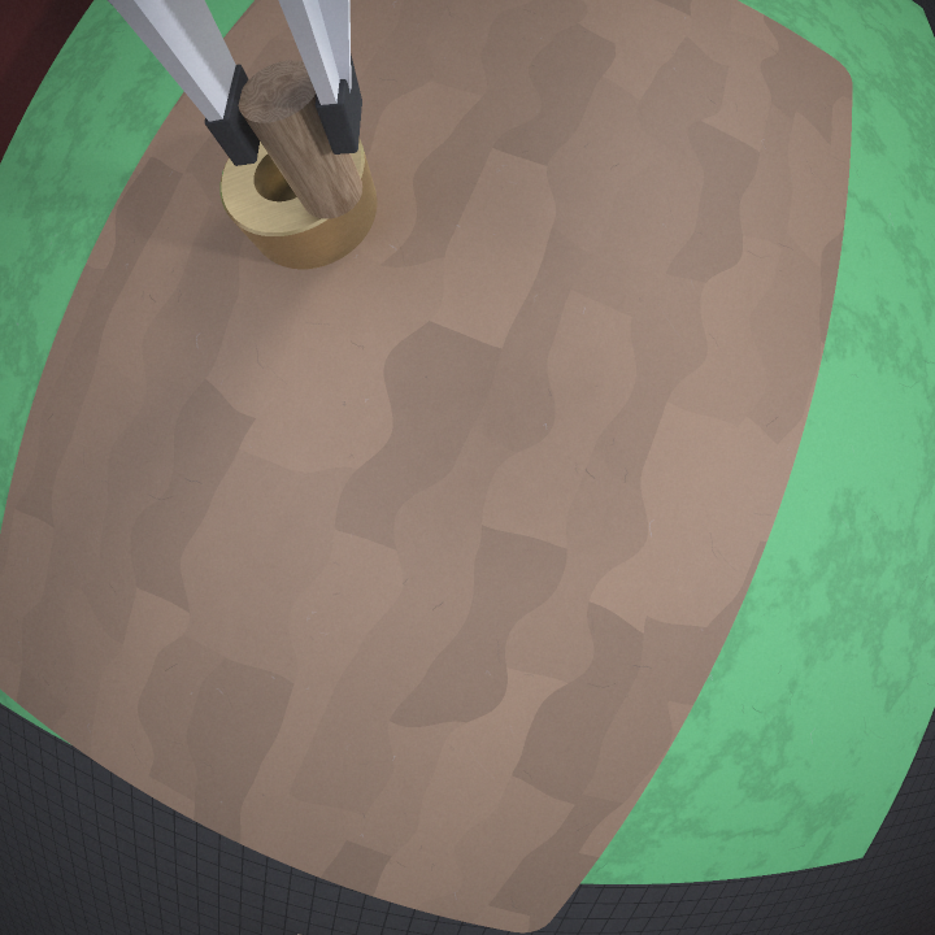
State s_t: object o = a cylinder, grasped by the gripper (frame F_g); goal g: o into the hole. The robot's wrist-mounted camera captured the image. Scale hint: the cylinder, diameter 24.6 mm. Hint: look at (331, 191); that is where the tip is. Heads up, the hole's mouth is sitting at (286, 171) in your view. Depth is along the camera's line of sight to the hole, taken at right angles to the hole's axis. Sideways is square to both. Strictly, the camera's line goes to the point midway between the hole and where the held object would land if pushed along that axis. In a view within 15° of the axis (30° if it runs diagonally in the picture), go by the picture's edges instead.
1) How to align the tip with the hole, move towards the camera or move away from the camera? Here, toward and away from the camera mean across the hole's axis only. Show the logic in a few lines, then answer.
Tip at (331, 191), hole at (286, 171)
Gap along the axis ≈ 0.6 mm
Pushed straight in, it lands at (332, 192)
Its miss has a component of 39.1 px towards the camera
Scale that way ≈ 1.97 px/mm
Offset = 39.1 / 1.97 = 19.8 mm
=> away
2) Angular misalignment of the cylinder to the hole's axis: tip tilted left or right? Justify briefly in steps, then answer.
Tip at (331, 191)
50 mm back along its center line: (292, 118)
If it were straight, that would be at (298, 117)
The difference has a component of 4.8 px left
At about 3.28 px/mm, that's 4.8 / 3.28 = 1.5 mm
Its upper end leans asin(1.5 / 50) = 2° that way, so its tip points right
=> right
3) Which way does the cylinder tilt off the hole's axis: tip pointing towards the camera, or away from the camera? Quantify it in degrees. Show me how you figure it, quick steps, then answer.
Tip at (331, 191)
50 mm back along its center line: (292, 118)
If it were straight, that would be at (298, 117)
The difference has a component of 2.3 px away from the camera
At about 2.27 px/mm, that's 2.3 / 2.27 = 1.0 mm
Its upper end leans asin(1.0 / 50) = 1° that way, so its tip points towards the camera
=> towards, 1°
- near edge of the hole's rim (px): (298, 196)
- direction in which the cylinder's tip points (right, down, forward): [0.04, 0.01, 1.00]
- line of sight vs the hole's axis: 36°
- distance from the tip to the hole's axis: 23.3 mm
